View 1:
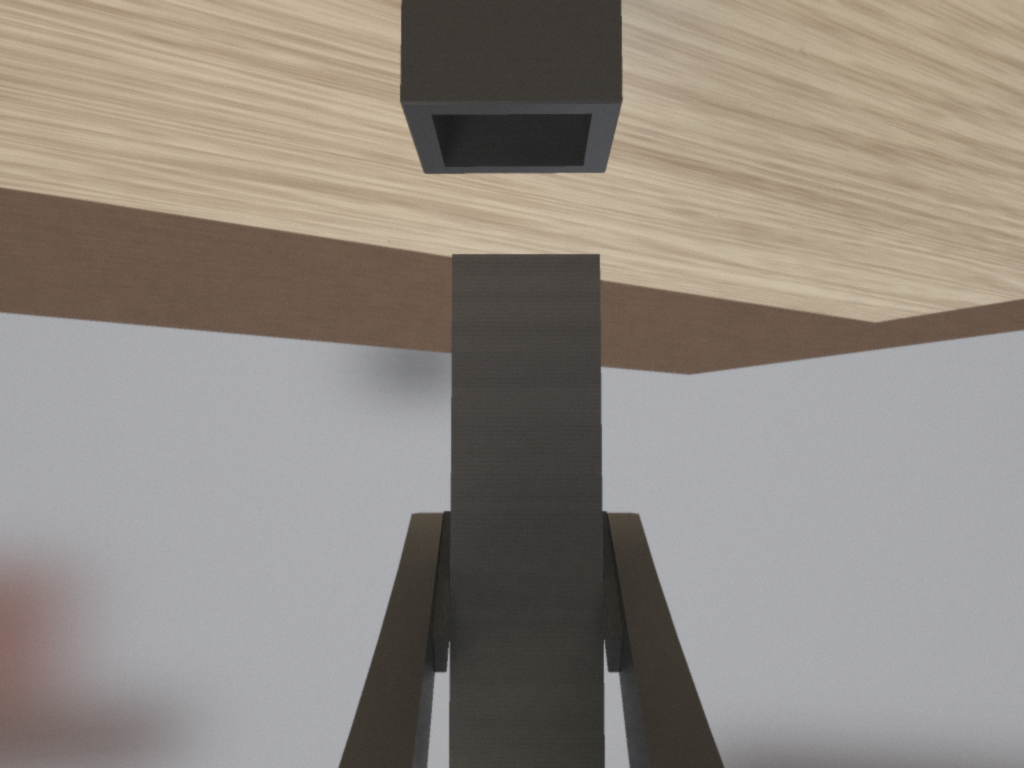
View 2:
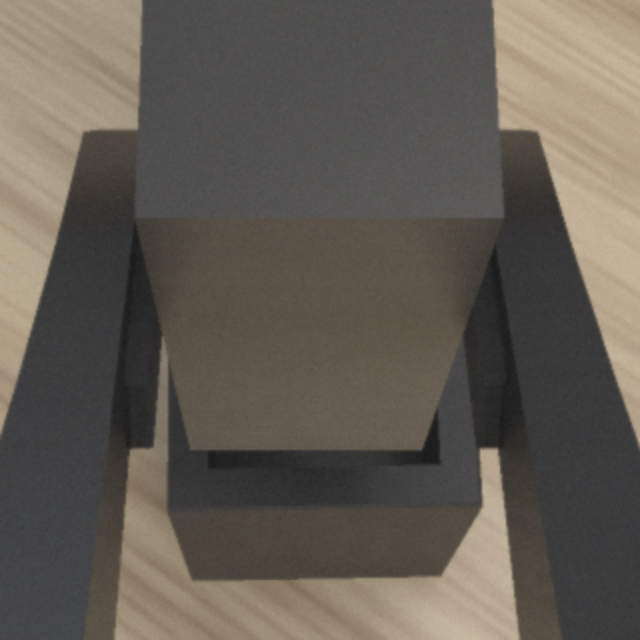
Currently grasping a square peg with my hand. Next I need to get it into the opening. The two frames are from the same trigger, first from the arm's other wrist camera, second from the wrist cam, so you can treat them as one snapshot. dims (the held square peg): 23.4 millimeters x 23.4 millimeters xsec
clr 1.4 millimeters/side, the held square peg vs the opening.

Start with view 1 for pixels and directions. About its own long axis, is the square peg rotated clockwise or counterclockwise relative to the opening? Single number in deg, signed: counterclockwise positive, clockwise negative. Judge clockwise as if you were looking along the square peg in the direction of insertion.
-1

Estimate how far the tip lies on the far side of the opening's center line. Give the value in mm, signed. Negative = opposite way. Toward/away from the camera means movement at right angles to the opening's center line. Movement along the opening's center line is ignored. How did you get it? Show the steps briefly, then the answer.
View 1: tip at (525, 270), opening at (512, 142)
View 2: tip at (305, 334), opening at (321, 349)
Let g be the gap along the axis, d the offset away from view 1's camera, and s the offset to the right in view 1
s ≈ 2.1 mm
In view 1 it looks 21.2 mm out along the axis: 0.94 g + 0.34 d = 21.2
In view 2 it looks 1.4 mm out along the axis: 0.22 g + 0.97 d - 0.09 s = 1.4
Solving: g = 23.9 mm, d = -3.8 mm
=> -3.8

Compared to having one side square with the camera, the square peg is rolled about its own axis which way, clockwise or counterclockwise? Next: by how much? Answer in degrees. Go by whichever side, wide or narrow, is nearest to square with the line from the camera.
1° clockwise

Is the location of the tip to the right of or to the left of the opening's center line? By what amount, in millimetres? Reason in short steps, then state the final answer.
Tip at (525, 270), opening at (512, 142)
Gap along the axis ≈ 23.8 mm
Pushed straight in, it lands at (524, 134)
Its miss has a component of 12.0 px right
Scale that way ≈ 5.73 px/mm
Offset = 12.0 / 5.73 = 2.1 mm
=> 2.1 mm right

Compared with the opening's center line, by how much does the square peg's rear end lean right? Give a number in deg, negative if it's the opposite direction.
0
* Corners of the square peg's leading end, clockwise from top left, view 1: (452, 254), (600, 254), (588, 284), (459, 284)
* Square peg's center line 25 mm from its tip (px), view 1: (525, 417)
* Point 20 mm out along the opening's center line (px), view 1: (513, 253)
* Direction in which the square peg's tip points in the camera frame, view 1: [0.00, -0.99, 0.11]
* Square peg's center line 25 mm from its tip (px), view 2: (308, 272)
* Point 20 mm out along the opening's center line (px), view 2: (324, 308)
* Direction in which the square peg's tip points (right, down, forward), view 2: [0.00, 0.44, 0.90]
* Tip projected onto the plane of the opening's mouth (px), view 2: (303, 381)

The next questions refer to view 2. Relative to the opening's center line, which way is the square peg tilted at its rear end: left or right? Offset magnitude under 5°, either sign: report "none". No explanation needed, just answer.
none
